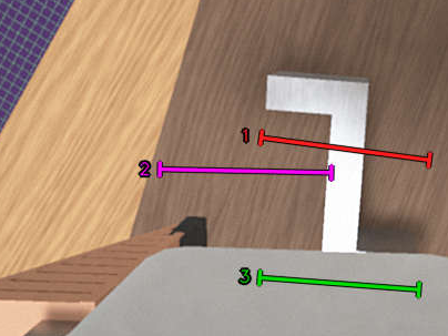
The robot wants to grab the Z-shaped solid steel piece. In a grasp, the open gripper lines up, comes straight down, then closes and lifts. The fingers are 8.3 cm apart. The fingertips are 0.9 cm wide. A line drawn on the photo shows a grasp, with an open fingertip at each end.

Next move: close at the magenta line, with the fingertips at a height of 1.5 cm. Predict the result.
A finger hits the Z-shaped solid steel piece on the way in.
